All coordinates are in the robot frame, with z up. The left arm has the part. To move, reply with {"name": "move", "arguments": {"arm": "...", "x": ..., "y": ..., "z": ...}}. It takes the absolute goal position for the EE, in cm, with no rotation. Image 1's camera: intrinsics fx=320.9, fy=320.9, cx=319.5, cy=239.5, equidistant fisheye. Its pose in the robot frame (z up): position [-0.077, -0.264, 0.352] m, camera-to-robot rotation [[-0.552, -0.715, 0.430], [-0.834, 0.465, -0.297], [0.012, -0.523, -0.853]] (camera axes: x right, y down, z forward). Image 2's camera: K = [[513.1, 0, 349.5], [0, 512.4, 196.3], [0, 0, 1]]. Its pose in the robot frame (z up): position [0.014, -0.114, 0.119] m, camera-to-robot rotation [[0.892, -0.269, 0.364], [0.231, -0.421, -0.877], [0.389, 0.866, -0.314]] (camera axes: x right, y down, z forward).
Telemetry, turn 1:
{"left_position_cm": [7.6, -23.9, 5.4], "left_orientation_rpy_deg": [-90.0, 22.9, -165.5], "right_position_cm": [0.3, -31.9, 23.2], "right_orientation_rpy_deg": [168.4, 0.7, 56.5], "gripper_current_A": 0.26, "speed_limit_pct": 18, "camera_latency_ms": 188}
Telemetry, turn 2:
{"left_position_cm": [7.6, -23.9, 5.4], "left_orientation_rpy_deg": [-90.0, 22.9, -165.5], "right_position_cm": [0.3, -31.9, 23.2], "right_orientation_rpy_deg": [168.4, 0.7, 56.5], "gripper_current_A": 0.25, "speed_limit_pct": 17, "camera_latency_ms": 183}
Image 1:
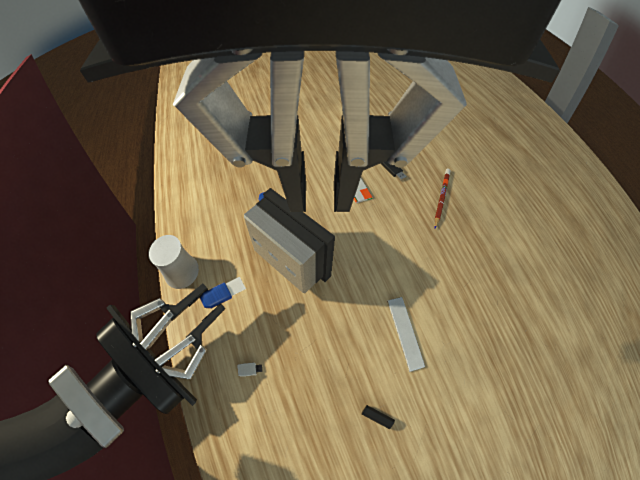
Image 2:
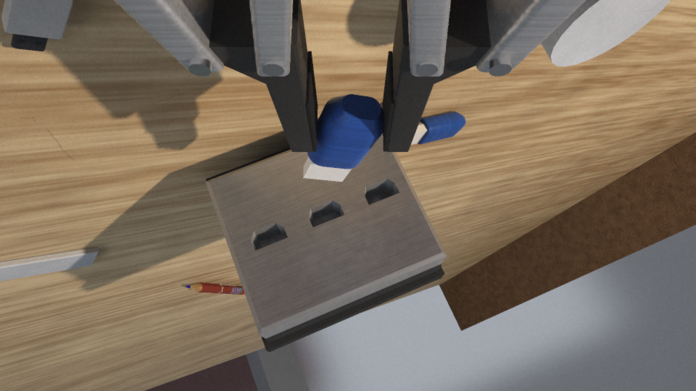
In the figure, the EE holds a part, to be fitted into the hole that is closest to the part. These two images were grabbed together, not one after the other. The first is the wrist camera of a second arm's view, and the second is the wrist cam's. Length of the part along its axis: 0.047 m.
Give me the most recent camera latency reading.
183 ms
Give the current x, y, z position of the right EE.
[0.3, -31.9, 23.2]
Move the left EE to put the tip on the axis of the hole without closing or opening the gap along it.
{"name": "move", "arguments": {"arm": "left", "x": 7.4, "y": -23.9, "z": 5.5}}
